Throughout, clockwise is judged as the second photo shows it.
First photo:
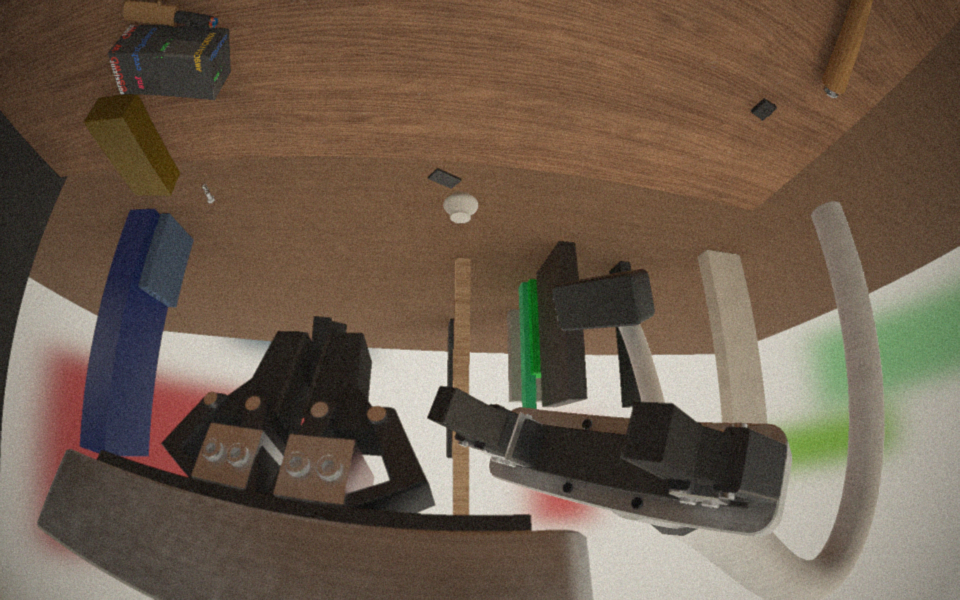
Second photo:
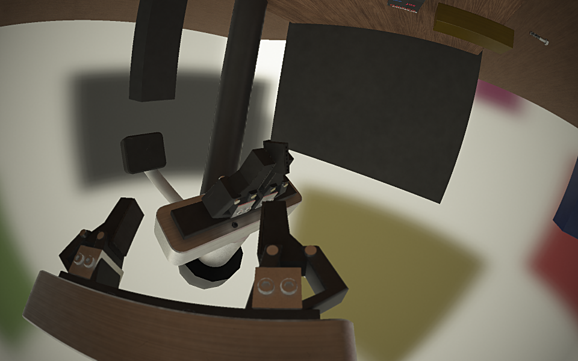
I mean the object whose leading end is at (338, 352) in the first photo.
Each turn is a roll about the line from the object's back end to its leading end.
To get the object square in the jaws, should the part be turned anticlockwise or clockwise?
Clockwise

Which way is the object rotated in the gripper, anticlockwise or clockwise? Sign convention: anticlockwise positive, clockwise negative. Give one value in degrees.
4.0

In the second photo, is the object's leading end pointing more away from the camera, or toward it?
Toward

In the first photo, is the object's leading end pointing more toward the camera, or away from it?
Away
